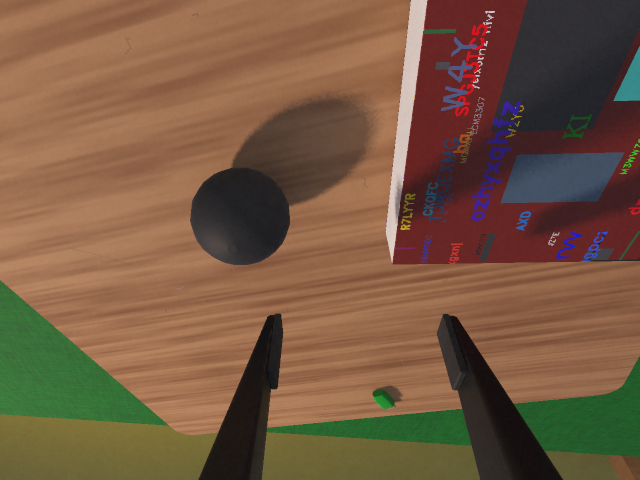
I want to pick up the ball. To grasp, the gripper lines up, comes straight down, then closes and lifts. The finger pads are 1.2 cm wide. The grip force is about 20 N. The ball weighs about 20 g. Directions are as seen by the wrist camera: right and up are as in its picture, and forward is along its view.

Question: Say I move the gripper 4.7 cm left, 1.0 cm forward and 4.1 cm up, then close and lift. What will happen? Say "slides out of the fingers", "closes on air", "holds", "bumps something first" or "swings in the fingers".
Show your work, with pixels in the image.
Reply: Open fingertips: (170, 216) and (315, 216)
Their height above the table: 2.0 cm
Way in: clear.
The fingers overlap it by 2.0 cm from their tips.
Width at the pads: 3.9 cm
Once gripped, the pads press on it head-on.
Weight: about 20 g
Center of mass: (241, 216), 0.1 cm horizontally from the middle of where it's gripped
The pads can hold that.
Answer: holds
